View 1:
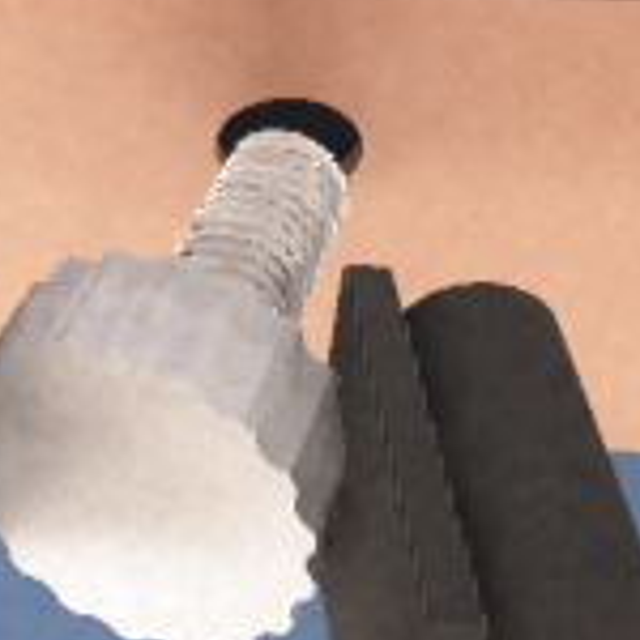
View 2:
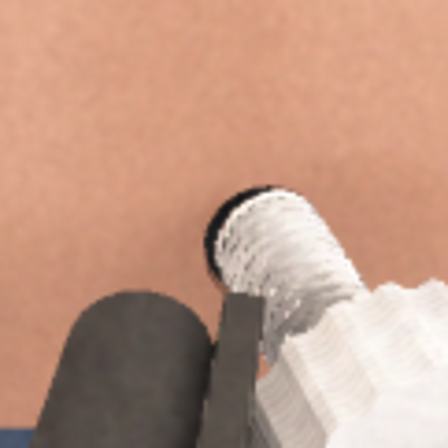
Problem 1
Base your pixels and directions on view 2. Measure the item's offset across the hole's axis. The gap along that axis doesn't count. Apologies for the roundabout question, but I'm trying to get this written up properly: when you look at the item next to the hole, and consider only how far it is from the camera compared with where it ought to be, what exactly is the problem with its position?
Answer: It's too close to the camera
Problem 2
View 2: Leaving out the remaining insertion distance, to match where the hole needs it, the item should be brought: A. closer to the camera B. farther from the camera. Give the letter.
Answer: B
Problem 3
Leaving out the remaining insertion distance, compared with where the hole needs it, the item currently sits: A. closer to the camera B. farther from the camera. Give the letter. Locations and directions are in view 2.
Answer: A
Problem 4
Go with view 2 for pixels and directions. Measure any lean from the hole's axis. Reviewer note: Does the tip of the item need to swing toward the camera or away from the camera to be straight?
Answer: The tip needs to swing 12.6° away from the camera.
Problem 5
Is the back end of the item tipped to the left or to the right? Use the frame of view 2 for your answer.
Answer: right
